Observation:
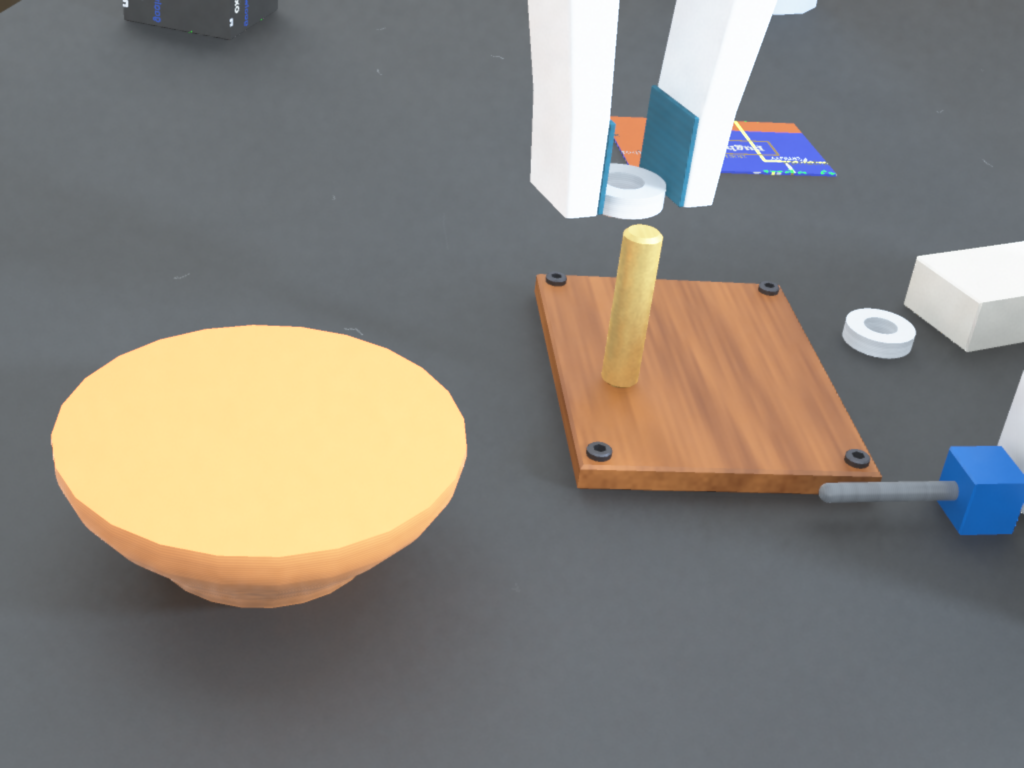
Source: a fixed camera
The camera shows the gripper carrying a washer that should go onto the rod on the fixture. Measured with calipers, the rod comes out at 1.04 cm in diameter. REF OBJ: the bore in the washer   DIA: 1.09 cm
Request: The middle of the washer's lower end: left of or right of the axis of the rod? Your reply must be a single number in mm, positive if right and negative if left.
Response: -7.1

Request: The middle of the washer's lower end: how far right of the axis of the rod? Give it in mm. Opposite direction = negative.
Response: -7.1

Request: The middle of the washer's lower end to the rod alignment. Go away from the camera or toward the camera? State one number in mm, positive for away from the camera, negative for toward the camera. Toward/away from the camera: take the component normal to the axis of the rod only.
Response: 2.4

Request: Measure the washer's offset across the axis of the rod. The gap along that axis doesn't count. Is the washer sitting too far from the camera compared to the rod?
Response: No

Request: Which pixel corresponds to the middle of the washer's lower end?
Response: x=620, y=201

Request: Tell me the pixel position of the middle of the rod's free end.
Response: x=643, y=231

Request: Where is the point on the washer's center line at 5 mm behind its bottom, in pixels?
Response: x=623, y=183

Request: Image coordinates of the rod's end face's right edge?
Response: x=659, y=233

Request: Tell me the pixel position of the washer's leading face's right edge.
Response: x=662, y=207

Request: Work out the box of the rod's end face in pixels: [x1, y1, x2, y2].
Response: [628, 224, 659, 238]

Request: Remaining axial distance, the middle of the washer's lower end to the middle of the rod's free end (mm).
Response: 8.6 mm

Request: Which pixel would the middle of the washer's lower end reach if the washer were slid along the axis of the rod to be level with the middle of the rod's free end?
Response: x=616, y=231

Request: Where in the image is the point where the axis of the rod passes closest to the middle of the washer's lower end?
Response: x=648, y=201

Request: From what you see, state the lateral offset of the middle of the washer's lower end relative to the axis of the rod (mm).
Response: 7.5 mm
